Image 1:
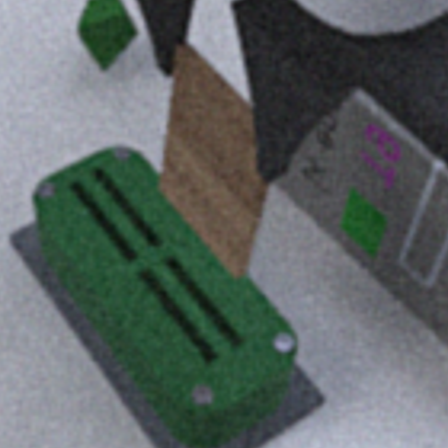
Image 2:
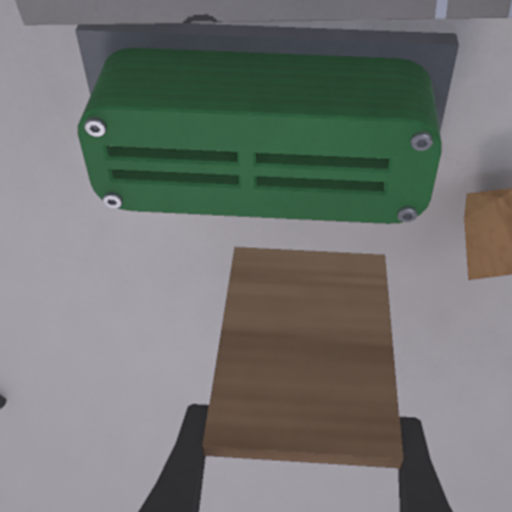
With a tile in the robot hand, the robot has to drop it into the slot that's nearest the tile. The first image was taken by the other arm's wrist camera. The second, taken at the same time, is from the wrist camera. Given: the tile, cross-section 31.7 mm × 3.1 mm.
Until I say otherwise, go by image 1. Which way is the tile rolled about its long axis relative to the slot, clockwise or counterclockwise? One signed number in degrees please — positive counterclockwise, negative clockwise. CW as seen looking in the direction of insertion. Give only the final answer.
0
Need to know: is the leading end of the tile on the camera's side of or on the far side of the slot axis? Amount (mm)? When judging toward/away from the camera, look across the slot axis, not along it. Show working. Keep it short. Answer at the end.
Image 1: leading end at (201, 229), slot at (202, 298)
Image 2: leading end at (309, 254), slot at (321, 162)
Let g be the gap along the axis, d the offset away from image 1's camera, and s the offset to the right in image 1
s ≈ -1.5 mm
In image 1 it looks 16.2 mm out along the axis: 0.53 g + 0.85 d + 0.01 s = 16.2
In image 2 it looks 19.5 mm out along the axis: 0.69 g - 0.47 d - 0.55 s = 19.5
Solving: g = 28.1 mm, d = 1.5 mm
Answer: far side, 1.5 mm
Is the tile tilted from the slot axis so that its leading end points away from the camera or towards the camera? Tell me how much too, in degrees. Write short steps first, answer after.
Leading end at (201, 229)
30 mm back along its center line: (218, 140)
If it were straight, that would be at (206, 145)
The difference has a component of 6.6 px away from the camera
At about 3.56 px/mm, that's 6.6 / 3.56 = 1.9 mm
Its back end leans asin(1.9 / 30) = 4° that way, so its leading end points towards the camera
Answer: towards, 4 degrees
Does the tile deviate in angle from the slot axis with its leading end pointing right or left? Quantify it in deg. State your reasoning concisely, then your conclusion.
Leading end at (201, 229)
30 mm back along its center line: (218, 140)
If it were straight, that would be at (206, 145)
The difference has a component of 11.1 px right
At about 4.75 px/mm, that's 11.1 / 4.75 = 2.3 mm
Its back end leans asin(2.3 / 30) = 4° that way, so its leading end points left
Answer: left, 4 degrees
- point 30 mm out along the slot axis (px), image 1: (207, 231)
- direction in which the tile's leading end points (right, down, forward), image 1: [-0.11, 0.64, 0.76]
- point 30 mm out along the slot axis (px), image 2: (319, 262)
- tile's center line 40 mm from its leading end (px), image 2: (302, 431)
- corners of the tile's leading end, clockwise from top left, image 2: (234, 245), (385, 253), (383, 263), (234, 256)
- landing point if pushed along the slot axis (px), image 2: (312, 162)
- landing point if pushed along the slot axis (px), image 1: (197, 293)
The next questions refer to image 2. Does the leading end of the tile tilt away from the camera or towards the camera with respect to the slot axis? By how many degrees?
away, 6 degrees
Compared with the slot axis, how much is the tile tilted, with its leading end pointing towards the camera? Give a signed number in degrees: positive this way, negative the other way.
-6
